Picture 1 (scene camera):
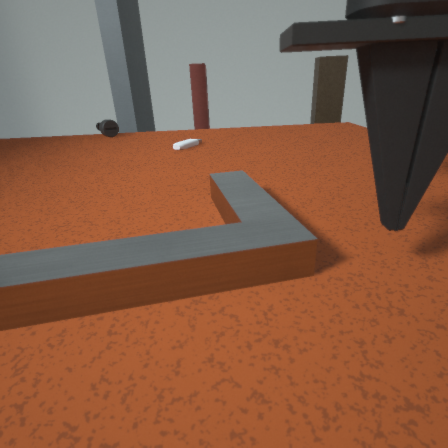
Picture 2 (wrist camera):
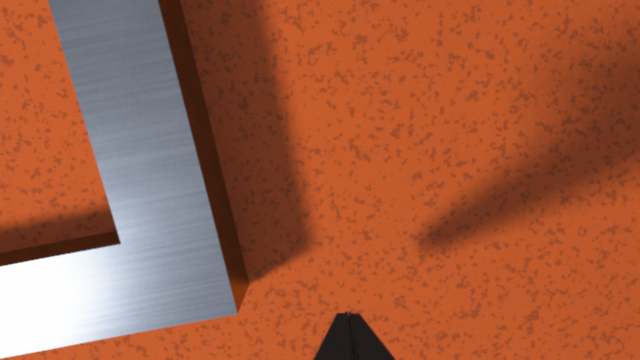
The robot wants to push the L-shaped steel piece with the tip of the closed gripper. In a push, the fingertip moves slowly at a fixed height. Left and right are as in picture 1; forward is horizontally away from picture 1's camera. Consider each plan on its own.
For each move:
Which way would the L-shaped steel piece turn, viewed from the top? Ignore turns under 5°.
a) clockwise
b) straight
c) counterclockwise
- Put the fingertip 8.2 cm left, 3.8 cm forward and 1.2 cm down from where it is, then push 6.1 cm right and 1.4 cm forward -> a
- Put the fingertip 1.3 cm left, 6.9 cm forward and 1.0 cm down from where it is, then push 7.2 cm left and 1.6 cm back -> c
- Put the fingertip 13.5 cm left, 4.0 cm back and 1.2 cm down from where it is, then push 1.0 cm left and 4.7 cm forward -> a
